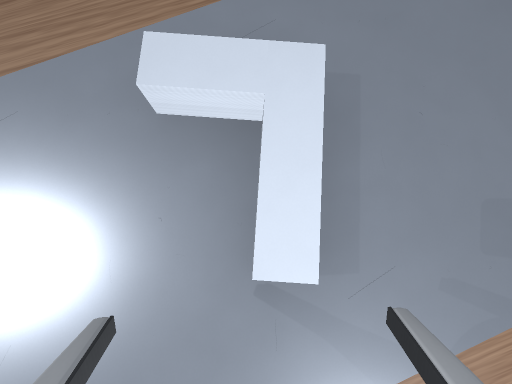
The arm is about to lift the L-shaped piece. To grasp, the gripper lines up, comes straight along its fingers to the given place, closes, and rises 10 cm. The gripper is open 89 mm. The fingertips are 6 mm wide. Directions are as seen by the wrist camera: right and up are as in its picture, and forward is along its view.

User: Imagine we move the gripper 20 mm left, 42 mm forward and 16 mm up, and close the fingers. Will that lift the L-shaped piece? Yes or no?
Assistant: No

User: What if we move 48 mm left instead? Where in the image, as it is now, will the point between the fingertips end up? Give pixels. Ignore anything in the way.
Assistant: (107, 319)
